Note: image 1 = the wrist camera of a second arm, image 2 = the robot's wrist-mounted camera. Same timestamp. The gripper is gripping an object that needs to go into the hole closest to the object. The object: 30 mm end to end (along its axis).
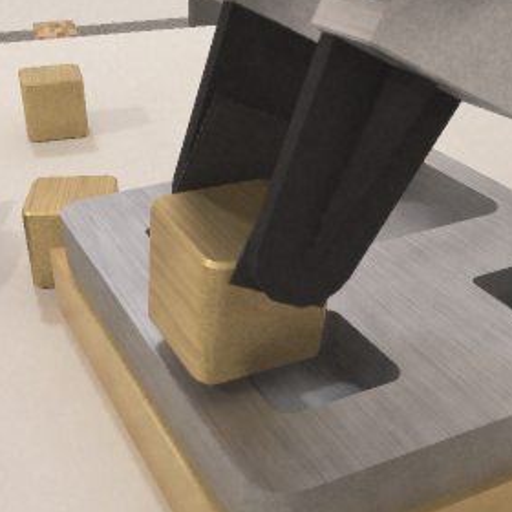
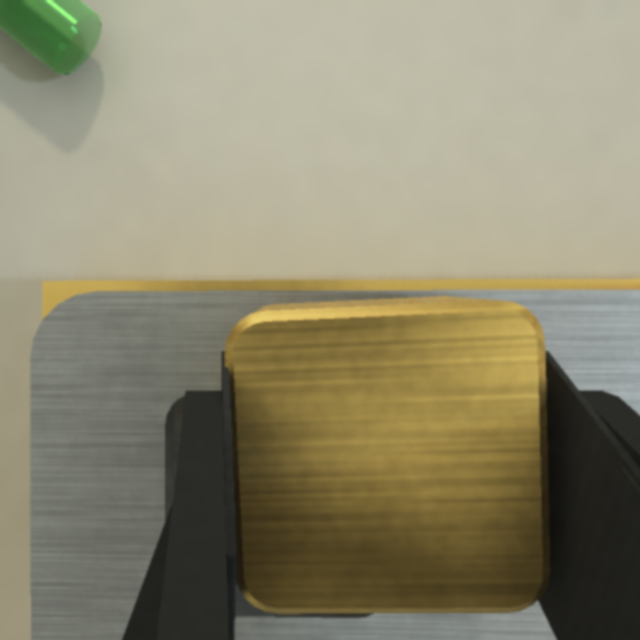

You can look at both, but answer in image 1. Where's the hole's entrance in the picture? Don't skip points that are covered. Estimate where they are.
(307, 356)
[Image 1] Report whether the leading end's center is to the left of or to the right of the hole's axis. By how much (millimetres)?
left, 17.1 mm
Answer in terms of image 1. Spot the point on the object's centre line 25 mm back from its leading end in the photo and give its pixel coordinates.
(241, 236)
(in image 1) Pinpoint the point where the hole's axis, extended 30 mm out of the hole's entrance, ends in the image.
(314, 236)
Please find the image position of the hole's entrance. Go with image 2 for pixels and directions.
(276, 505)
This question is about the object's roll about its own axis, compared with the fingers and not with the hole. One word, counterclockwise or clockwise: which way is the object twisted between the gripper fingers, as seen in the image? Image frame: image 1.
counterclockwise
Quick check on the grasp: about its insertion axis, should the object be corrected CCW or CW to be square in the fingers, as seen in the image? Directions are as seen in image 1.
CW
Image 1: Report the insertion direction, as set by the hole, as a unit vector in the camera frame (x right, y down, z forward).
[0.03, 0.84, 0.54]
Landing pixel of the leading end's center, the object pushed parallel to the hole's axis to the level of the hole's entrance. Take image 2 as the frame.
(358, 410)
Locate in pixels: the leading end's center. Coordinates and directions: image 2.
(362, 413)
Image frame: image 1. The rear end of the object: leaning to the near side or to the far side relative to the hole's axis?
near side
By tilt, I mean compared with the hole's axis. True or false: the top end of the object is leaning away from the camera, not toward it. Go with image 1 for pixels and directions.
False
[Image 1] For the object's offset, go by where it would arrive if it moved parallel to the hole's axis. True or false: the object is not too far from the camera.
False
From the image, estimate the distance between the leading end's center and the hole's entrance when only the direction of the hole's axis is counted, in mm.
3.3 mm
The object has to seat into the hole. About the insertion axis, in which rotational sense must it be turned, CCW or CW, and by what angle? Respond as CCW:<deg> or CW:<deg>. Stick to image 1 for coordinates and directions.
CW:3
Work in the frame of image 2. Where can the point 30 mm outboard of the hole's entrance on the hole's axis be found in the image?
(288, 571)
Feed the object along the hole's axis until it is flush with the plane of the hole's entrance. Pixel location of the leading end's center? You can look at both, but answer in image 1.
(231, 345)
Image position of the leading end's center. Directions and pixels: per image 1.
(231, 333)
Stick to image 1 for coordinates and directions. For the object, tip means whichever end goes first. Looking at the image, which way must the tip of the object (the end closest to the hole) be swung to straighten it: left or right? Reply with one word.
right
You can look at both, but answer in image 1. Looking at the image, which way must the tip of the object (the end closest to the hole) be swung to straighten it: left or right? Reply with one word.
right
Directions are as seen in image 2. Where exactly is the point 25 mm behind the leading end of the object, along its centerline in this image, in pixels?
(381, 453)
